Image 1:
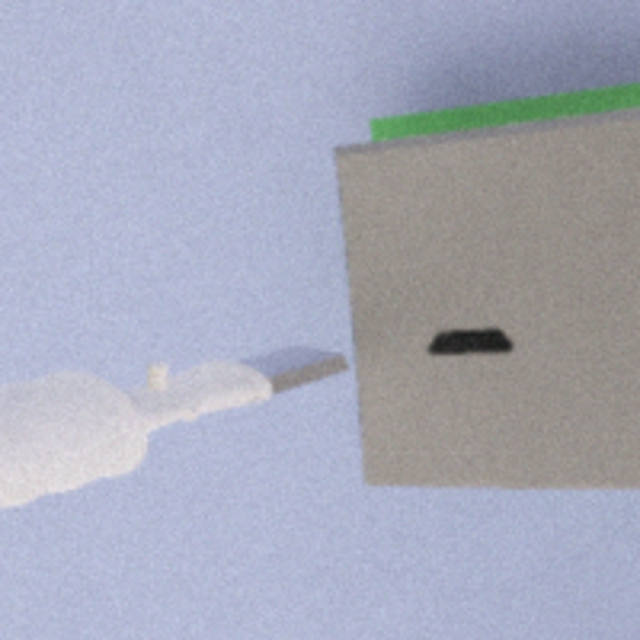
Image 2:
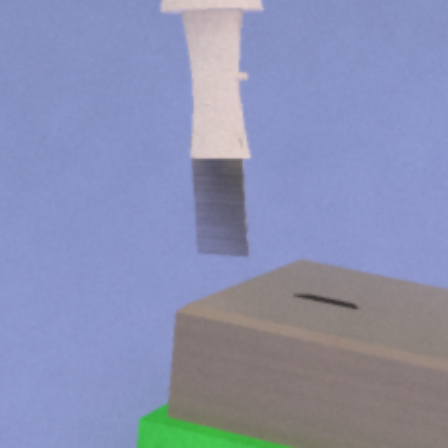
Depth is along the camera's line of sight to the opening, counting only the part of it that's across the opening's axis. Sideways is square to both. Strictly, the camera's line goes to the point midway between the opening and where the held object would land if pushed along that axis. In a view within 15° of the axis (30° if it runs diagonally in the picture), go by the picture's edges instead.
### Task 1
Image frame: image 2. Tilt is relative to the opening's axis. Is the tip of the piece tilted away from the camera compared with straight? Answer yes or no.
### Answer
no

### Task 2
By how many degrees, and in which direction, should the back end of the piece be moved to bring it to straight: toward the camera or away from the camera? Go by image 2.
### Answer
4°, toward the camera

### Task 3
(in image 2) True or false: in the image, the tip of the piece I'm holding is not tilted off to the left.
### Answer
True

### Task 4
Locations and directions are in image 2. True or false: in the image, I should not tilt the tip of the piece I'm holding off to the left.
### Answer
False

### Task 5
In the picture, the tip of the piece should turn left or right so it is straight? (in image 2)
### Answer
left

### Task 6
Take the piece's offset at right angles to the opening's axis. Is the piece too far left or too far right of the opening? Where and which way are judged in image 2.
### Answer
left

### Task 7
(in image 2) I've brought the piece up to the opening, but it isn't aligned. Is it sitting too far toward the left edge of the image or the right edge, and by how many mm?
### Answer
The left edge, 15.5 mm

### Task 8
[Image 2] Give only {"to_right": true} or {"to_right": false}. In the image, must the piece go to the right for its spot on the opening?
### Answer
{"to_right": true}

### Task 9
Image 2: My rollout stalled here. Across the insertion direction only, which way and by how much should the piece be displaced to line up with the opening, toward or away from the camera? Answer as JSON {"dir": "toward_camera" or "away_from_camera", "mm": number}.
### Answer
{"dir": "toward_camera", "mm": 6.5}

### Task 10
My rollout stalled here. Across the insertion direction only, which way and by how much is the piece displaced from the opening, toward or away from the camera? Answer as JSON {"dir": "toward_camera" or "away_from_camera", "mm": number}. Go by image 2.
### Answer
{"dir": "away_from_camera", "mm": 6.5}
